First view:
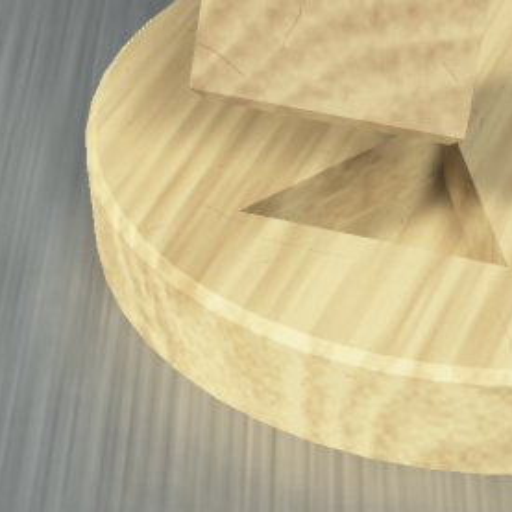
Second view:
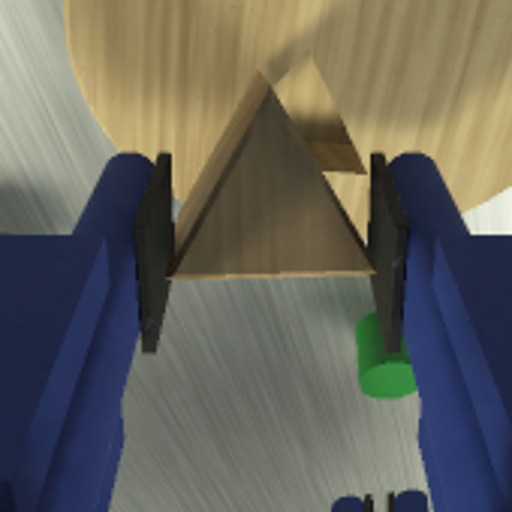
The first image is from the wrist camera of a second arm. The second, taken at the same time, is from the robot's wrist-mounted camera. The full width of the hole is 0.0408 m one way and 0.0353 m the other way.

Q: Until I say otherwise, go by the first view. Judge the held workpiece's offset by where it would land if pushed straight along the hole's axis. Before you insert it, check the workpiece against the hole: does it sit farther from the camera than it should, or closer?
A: Farther

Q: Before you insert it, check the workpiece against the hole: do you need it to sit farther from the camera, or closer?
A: Closer

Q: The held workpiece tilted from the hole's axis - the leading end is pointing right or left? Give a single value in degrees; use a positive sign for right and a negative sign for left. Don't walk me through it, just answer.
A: -9

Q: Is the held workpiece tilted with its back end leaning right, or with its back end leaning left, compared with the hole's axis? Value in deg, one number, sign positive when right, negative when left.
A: 9

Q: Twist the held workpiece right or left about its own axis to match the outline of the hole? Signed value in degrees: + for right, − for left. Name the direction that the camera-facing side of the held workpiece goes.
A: -7

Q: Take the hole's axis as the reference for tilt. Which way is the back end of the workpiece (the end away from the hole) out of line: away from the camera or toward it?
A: Away from the camera
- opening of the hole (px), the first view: [397, 194]
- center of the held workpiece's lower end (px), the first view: [339, 120]
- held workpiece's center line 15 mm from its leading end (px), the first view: [356, 13]
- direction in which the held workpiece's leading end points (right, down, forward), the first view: [-0.17, 0.95, 0.26]
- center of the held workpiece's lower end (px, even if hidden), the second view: [259, 165]
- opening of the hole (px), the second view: [294, 131]
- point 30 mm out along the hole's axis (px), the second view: [297, 216]
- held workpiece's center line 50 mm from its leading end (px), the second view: [271, 211]
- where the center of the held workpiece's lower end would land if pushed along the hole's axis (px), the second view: [260, 133]
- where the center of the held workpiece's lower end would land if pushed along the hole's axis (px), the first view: [340, 190]

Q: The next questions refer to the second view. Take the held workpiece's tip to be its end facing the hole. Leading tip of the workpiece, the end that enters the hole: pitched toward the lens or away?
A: Away

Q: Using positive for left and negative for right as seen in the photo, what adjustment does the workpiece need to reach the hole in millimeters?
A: -8 mm

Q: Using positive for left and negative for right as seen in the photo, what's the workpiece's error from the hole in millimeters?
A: +8 mm
